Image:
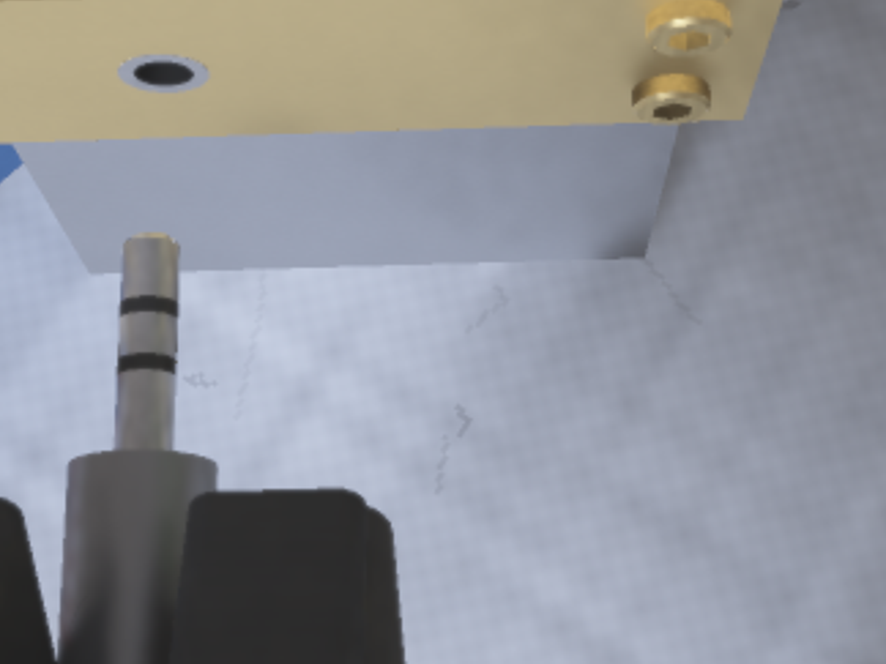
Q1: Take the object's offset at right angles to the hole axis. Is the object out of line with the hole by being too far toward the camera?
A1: Yes
